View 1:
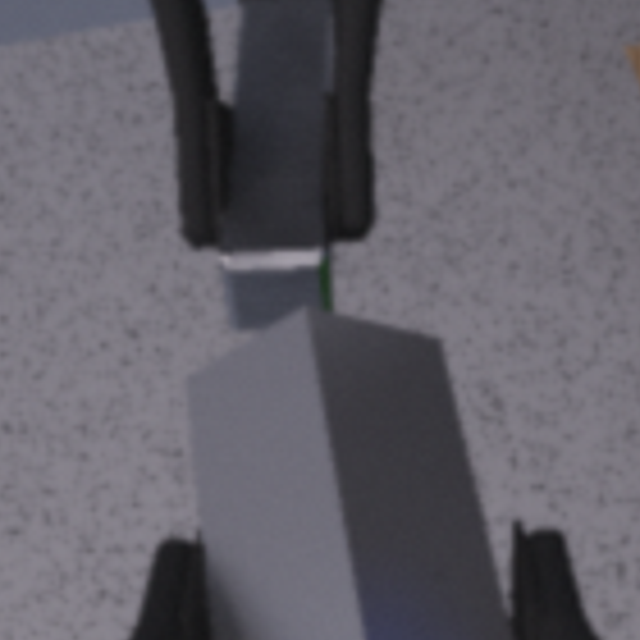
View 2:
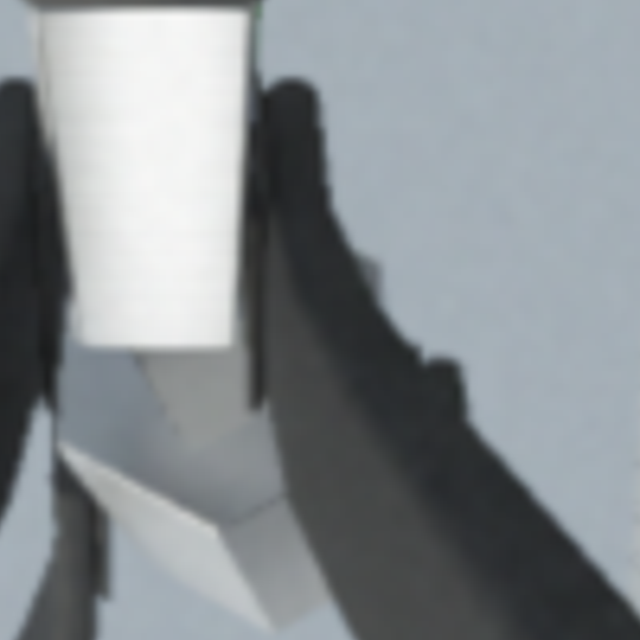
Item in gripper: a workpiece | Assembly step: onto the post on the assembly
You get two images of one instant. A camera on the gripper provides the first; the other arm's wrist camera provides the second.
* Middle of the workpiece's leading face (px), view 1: (318, 404)
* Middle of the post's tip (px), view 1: (277, 299)
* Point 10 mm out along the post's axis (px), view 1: (275, 360)
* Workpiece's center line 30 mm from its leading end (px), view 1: (358, 631)
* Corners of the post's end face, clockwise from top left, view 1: (227, 268), (319, 263), (325, 328), (237, 333)
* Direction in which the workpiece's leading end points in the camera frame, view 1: [-0.17, -0.82, 0.55]
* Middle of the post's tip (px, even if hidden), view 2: (157, 271)
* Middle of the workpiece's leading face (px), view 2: (219, 352)
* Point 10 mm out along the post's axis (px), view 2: (159, 314)
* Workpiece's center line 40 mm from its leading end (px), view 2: (267, 466)
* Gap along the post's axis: 17.7 mm
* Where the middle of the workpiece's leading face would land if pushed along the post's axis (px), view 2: (222, 279)
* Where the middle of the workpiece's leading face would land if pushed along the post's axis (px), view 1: (319, 292)
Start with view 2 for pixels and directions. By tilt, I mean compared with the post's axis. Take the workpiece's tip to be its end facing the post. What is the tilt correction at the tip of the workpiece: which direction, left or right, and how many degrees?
Right, 8°
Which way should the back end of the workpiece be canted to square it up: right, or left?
It should be canted left.
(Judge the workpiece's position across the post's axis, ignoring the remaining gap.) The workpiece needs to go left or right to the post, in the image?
Left
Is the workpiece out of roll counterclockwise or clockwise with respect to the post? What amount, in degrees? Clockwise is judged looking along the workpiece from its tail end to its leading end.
Clockwise, 29°
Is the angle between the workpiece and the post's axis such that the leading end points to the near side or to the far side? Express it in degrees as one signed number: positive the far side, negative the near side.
-1
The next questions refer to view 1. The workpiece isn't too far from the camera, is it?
No, it isn't.
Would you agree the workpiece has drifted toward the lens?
Yes
